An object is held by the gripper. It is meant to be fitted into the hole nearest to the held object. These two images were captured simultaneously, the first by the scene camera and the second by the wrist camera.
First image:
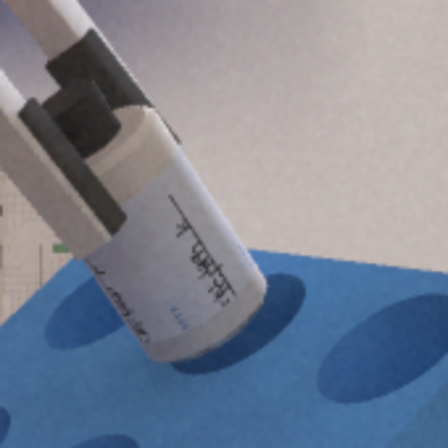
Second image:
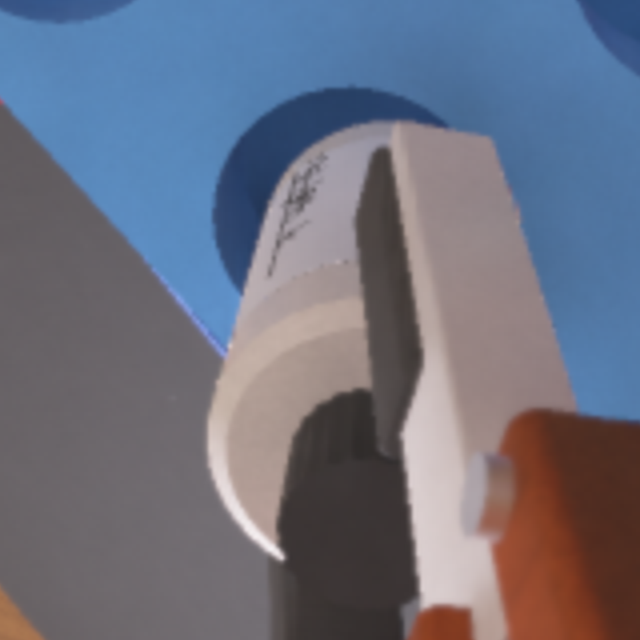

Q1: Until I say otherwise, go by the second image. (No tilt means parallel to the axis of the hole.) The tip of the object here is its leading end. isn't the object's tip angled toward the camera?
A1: yes
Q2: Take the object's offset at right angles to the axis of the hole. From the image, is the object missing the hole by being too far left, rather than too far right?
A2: No
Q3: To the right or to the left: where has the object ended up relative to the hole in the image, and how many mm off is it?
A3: To the right, 5.5 mm
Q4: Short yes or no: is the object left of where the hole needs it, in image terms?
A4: No
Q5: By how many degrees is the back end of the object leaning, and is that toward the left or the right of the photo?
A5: 2°, toward the right.
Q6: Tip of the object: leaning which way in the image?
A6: Left
